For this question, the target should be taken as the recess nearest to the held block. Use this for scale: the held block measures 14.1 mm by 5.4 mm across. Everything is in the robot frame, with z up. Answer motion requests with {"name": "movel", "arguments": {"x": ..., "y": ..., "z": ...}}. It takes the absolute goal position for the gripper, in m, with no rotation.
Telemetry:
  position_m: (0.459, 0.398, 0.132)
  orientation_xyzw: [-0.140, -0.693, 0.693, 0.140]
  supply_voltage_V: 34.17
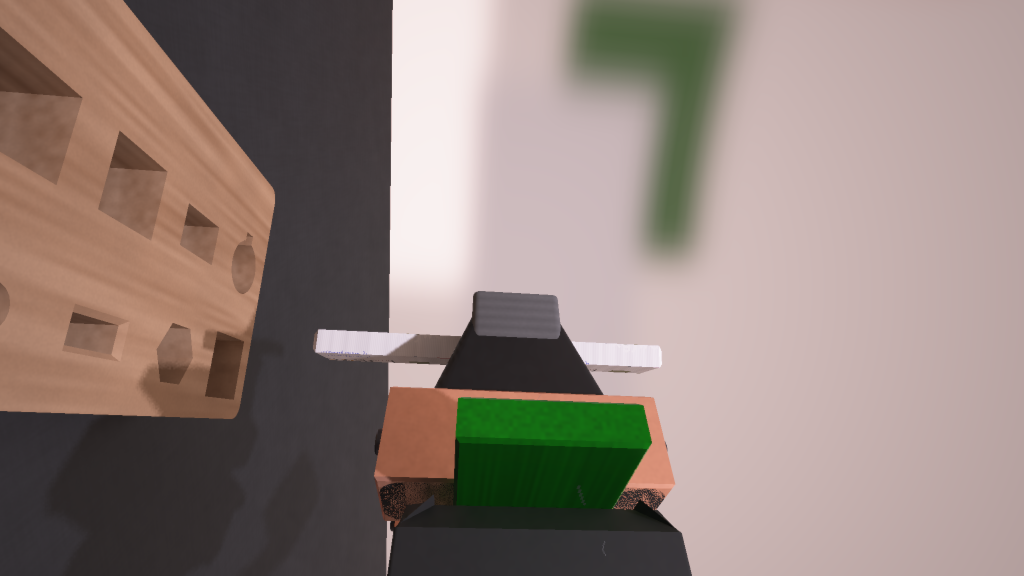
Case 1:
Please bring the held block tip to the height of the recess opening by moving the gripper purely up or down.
{"name": "movel", "arguments": {"x": 0.459, "y": 0.398, "z": 0.080}}

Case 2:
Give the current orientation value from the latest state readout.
[-0.140, -0.693, 0.693, 0.140]
